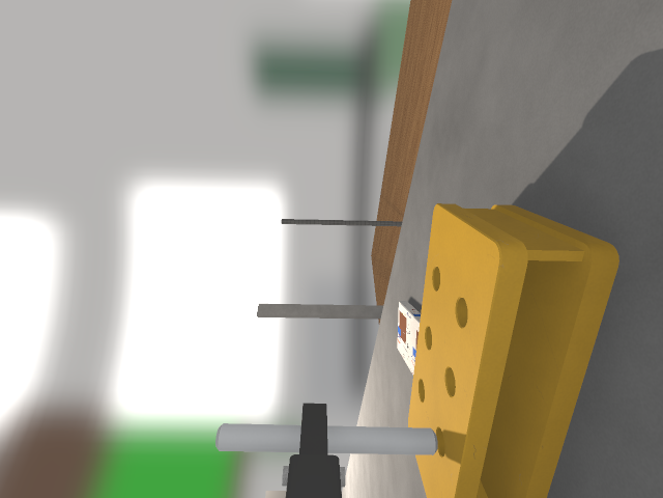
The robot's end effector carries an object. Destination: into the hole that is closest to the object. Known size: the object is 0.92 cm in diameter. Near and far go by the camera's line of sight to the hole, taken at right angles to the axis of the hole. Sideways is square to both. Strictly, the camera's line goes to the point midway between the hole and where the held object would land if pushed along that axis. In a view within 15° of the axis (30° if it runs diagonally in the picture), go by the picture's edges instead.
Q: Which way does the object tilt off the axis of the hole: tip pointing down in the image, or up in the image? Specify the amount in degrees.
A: Down, 1°
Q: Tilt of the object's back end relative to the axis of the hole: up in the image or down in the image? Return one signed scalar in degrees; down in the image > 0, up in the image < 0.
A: -1
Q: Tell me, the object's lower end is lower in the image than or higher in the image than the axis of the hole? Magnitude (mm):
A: Higher, 0.2 mm
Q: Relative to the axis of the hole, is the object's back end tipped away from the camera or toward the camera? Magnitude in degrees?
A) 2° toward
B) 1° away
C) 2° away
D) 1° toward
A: A
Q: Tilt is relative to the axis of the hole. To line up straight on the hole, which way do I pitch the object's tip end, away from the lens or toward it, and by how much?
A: Toward the lens, 2°
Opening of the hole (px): (440, 442)
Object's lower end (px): (434, 441)
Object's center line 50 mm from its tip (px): (305, 438)
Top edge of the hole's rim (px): (438, 427)
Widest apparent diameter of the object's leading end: 20 px
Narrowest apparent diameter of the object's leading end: 5 px
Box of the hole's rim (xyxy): [436, 427, 444, 456]
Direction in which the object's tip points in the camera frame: [1.00, 0.04, 0.04]
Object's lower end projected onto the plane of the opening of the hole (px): (440, 441)
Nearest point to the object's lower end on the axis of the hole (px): (434, 441)
